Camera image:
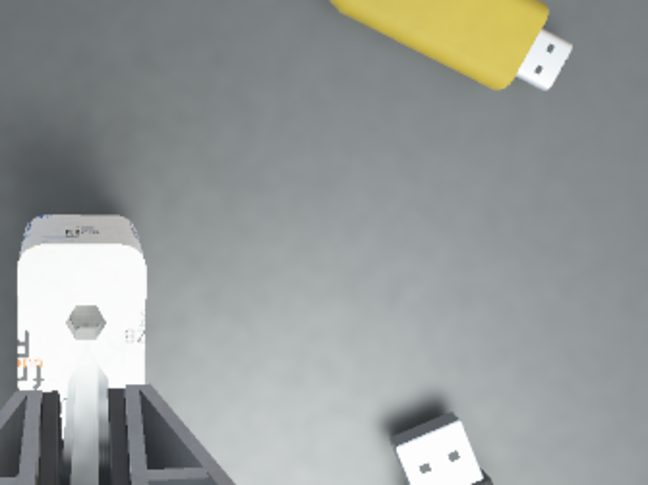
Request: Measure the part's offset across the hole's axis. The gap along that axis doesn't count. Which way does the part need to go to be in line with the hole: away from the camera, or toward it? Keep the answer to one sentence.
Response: It needs to go toward the camera.
